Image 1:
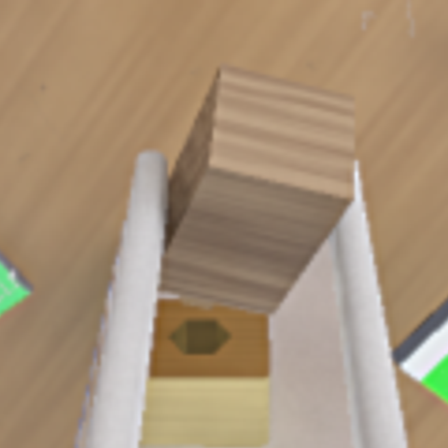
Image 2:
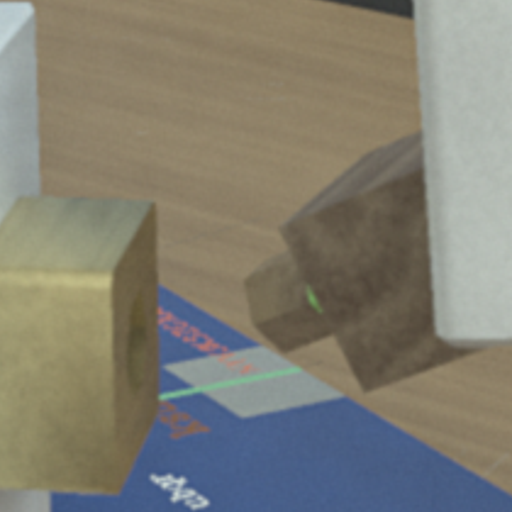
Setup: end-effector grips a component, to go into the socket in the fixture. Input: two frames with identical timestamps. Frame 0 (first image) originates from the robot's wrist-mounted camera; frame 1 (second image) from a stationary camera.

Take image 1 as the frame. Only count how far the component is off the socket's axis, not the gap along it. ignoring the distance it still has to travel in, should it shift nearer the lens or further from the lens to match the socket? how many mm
further from the lens, 4.3 mm

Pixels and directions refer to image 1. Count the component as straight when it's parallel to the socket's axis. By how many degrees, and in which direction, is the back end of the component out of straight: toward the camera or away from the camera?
30°, toward the camera

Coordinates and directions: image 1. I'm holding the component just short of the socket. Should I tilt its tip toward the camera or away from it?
Toward the camera.

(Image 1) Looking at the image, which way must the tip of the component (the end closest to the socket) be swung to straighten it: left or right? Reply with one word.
right

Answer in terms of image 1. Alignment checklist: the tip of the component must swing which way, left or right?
right

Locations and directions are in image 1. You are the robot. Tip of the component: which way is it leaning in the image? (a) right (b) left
b
